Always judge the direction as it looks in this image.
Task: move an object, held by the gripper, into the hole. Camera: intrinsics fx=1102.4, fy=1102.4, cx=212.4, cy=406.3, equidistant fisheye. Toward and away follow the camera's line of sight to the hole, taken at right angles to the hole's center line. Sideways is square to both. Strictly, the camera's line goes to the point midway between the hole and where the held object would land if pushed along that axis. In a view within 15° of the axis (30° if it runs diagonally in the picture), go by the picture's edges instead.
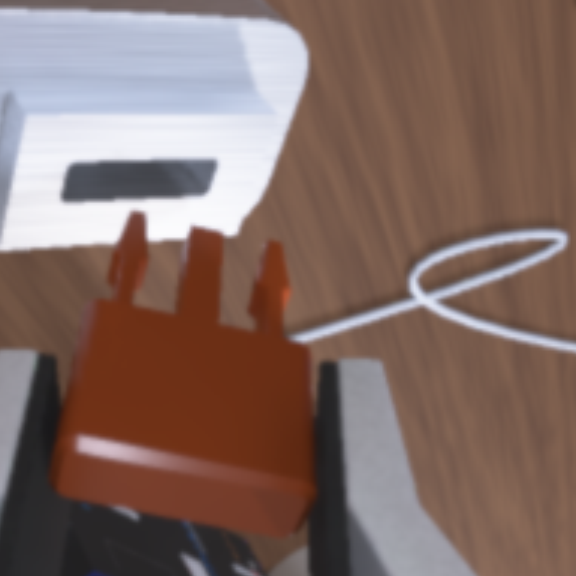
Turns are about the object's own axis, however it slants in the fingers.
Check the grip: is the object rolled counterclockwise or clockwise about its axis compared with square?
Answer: clockwise
